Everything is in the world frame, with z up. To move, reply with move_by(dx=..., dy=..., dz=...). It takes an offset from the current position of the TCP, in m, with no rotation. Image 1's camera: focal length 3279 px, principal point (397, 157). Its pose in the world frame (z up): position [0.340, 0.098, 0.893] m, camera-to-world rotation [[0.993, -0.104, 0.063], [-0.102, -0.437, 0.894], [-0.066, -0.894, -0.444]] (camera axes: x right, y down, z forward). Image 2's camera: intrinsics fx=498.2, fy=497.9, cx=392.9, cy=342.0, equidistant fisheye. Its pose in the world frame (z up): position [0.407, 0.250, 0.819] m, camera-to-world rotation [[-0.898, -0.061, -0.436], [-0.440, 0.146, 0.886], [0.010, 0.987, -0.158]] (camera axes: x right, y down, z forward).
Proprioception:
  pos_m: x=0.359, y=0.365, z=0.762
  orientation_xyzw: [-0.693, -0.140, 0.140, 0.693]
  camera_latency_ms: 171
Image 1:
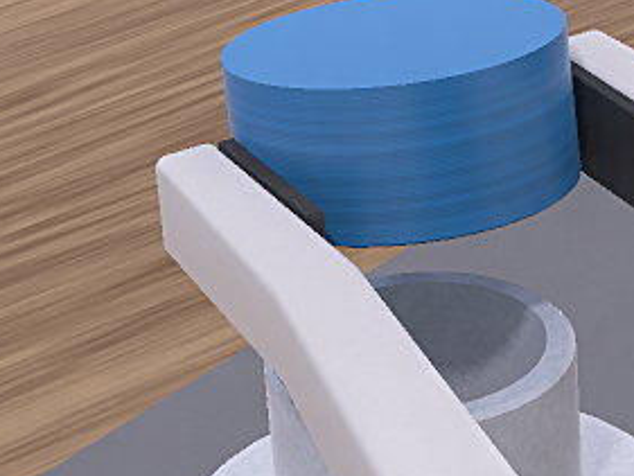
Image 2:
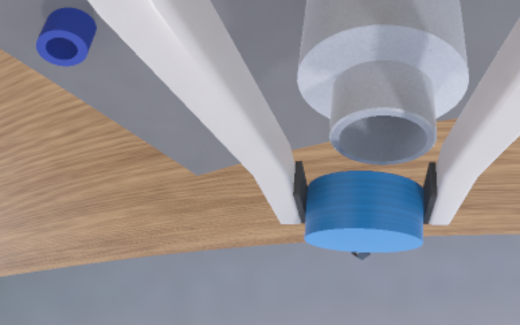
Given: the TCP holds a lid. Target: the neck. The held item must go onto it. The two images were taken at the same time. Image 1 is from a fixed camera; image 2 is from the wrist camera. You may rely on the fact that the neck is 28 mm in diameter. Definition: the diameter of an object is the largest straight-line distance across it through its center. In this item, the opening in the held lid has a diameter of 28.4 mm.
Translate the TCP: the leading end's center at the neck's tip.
move_by(dx=-0.001, dy=-0.009, dz=-0.011)
